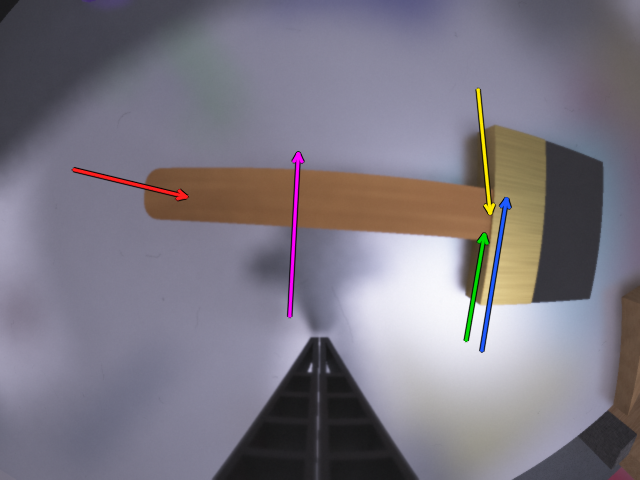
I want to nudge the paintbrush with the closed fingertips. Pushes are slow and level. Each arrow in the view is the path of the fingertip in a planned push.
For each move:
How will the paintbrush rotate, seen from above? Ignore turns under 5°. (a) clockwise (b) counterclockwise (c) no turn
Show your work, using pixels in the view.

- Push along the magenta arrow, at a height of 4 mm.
Center of mass: (485, 214)
Path: (289, 316) to (298, 153)
Looking along the push, its line passes 70 mm left of the center of mass.
Pushing on the left turns it clockwise.
Answer: a
